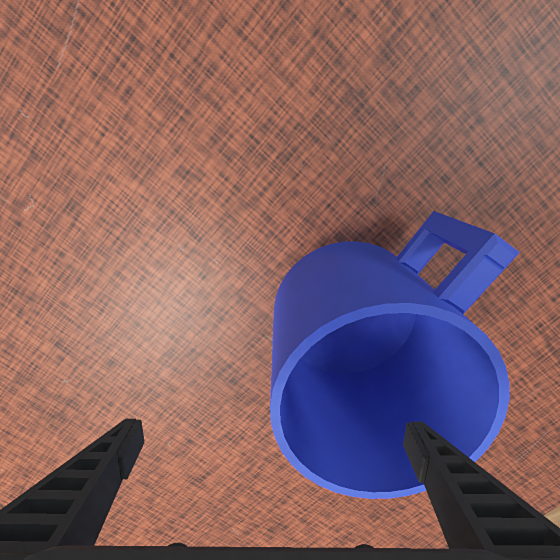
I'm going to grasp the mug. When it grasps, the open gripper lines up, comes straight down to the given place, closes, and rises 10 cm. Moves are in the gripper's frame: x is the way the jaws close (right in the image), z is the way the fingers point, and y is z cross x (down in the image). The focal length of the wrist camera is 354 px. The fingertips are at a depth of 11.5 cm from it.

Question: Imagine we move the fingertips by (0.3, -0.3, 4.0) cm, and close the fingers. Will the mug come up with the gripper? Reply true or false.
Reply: true
